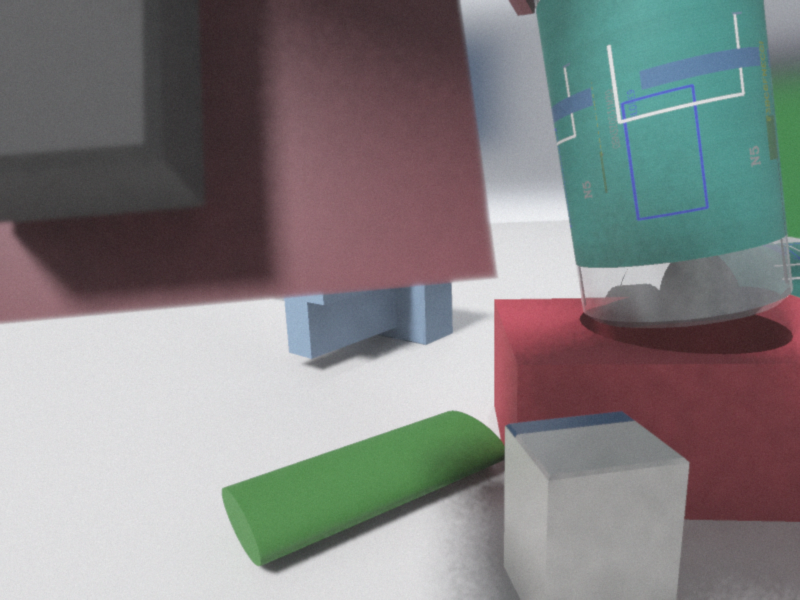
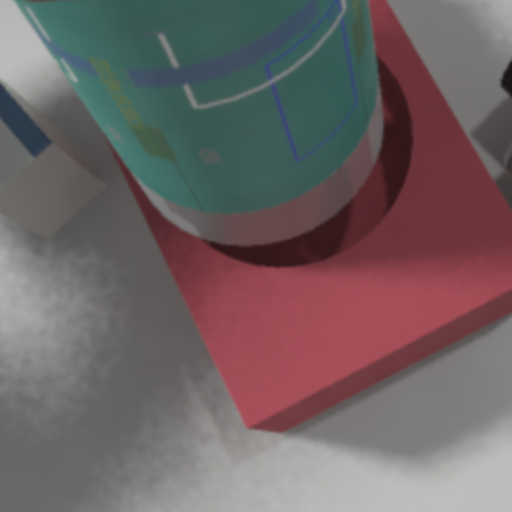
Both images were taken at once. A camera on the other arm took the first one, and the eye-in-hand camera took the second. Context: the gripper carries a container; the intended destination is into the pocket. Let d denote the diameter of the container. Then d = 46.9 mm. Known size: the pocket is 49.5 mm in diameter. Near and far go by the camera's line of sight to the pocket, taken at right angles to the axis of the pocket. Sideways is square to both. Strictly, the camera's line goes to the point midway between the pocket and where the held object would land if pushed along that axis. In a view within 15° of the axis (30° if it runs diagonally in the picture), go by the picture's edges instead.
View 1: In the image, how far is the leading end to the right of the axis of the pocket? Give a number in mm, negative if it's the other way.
0.2
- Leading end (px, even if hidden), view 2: [258, 135]
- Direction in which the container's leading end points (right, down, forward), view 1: [0.20, 0.97, 0.14]
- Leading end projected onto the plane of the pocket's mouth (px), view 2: [264, 145]
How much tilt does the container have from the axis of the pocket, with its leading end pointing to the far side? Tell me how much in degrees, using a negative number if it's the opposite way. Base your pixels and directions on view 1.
0
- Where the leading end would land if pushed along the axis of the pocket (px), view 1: [678, 327]
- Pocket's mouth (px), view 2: [284, 142]
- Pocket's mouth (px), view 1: [678, 323]
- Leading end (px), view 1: [680, 305]
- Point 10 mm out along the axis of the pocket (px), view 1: [681, 286]
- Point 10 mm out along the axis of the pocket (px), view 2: [274, 123]
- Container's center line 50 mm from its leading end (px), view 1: [653, 105]
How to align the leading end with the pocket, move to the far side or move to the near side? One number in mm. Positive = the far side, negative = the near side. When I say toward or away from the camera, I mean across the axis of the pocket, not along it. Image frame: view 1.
3.9
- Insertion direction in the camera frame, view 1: [0.04, 0.97, 0.23]
